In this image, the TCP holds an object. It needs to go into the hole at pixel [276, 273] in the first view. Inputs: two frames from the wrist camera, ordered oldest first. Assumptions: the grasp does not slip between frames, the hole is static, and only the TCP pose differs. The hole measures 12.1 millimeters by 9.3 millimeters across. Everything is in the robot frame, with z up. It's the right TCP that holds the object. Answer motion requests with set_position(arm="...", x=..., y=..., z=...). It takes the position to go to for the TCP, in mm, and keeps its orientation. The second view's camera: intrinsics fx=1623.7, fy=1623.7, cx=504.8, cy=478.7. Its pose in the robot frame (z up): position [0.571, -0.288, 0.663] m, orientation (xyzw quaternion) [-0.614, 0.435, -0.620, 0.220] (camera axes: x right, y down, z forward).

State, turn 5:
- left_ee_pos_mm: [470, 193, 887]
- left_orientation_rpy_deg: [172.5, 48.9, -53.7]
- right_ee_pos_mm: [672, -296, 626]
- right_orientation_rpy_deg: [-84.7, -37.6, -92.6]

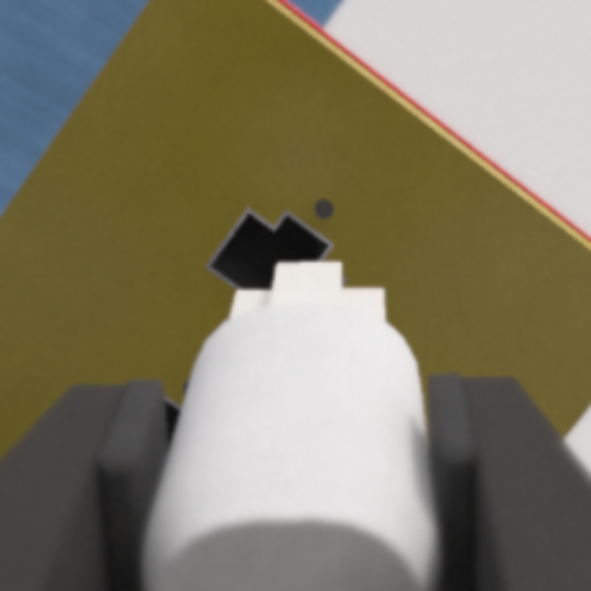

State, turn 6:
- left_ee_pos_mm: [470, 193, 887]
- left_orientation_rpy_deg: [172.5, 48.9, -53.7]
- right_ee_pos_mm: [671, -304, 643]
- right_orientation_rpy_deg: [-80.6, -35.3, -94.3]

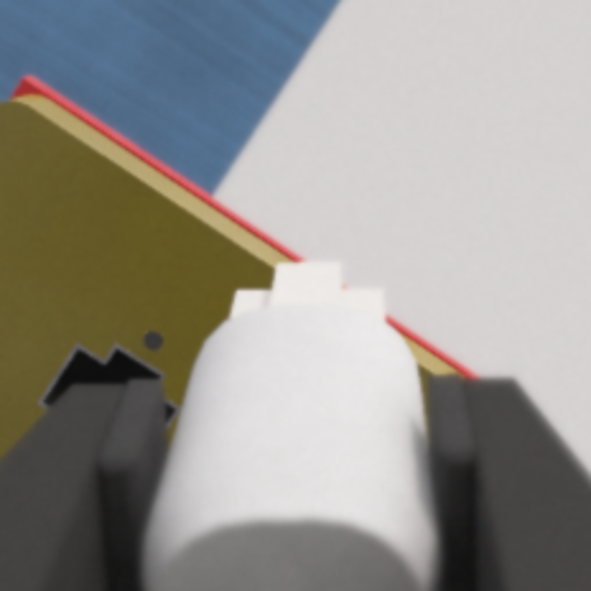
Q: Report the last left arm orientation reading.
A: [172.5, 48.9, -53.7]
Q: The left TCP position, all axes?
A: [470, 193, 887]
